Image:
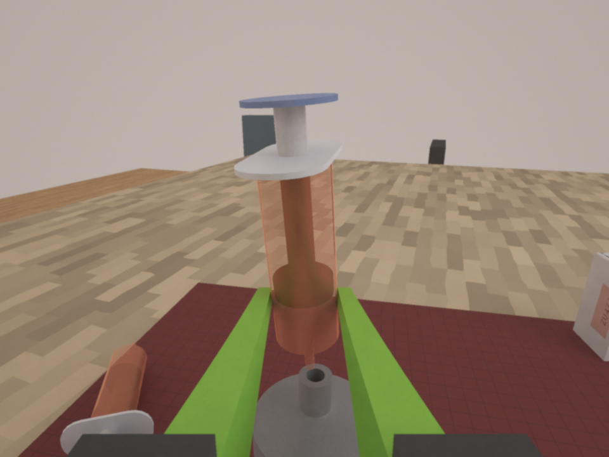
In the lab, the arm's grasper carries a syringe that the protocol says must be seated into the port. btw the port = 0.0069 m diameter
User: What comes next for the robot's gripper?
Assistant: Tilt the syringe's back end 4° right and 4° to the far side, pivoting on its leading end. Shift the syringe 1.9 mm right and 1.2 mm to the near side. Then guide it straight in.
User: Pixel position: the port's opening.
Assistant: x=315, y=375
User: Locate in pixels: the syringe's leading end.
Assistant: x=310, y=366
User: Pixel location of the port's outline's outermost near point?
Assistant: x=315, y=382
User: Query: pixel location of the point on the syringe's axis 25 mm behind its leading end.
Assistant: x=305, y=309
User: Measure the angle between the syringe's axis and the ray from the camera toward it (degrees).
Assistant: 46
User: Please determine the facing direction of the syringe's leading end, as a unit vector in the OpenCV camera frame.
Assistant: [0.07, 0.92, 0.39]
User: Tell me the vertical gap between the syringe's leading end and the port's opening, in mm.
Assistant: 2.6
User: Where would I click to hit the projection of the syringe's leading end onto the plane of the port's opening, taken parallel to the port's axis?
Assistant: x=310, y=372
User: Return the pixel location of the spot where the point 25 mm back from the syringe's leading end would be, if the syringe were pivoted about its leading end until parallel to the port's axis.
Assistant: x=310, y=307
